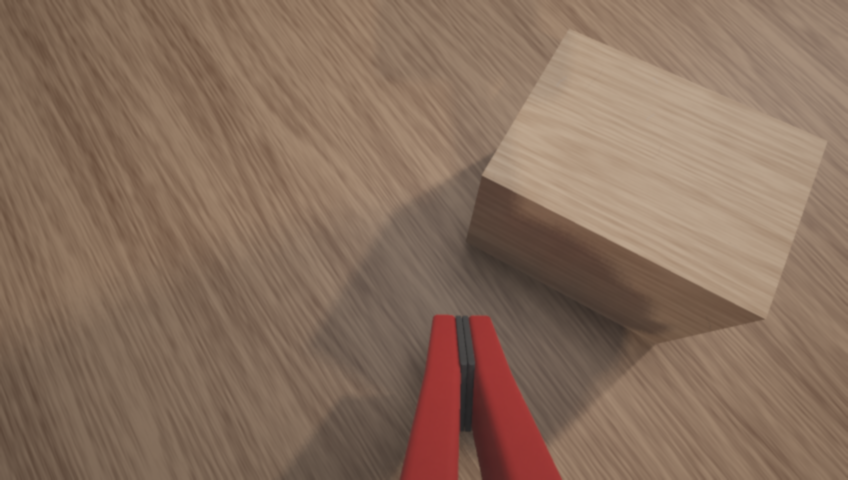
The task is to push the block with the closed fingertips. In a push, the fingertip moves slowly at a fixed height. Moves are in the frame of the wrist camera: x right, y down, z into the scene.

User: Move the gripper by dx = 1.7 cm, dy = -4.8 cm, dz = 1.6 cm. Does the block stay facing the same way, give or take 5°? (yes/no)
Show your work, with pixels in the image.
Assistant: The push goes from [460, 345] to [505, 196].
In the image, it goes mostly up.
The center of mass is at [616, 199]. Projected to the push's height, it's at [612, 203].
The push's line passes left of the center of mass.
Pushing up, left of the center of mass, turns it clockwise.
Answer: no

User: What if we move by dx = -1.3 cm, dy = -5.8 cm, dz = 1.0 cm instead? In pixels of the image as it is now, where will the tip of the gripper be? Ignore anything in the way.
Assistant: [418, 163]

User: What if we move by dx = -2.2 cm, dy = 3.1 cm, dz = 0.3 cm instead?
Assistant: [391, 440]

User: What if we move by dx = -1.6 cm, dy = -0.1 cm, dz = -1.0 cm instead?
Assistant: [406, 351]

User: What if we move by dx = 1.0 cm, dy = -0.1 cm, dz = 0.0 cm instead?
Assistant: [491, 343]
